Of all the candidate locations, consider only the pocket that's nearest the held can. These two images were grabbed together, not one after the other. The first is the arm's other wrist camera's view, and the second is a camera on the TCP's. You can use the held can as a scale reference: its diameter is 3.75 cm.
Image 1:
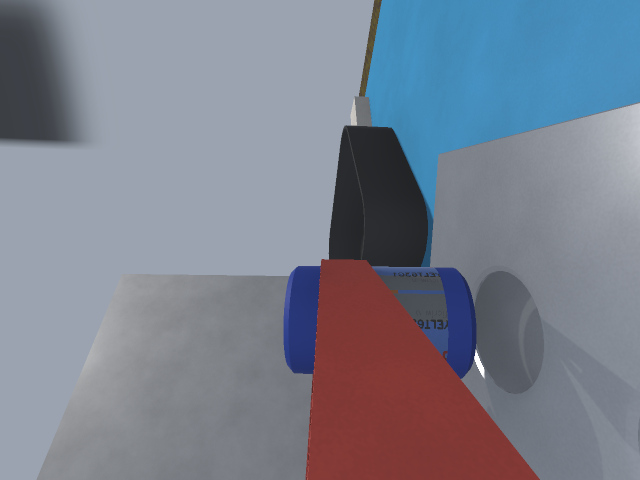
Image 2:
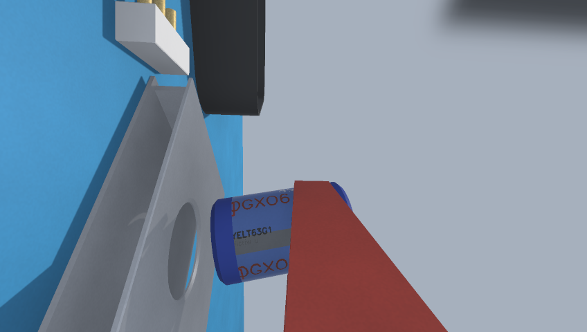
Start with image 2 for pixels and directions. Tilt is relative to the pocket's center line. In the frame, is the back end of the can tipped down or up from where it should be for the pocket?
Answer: up
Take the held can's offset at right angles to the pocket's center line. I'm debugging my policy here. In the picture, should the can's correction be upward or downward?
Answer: Downward
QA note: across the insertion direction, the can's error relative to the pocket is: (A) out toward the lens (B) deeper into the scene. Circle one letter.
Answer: B
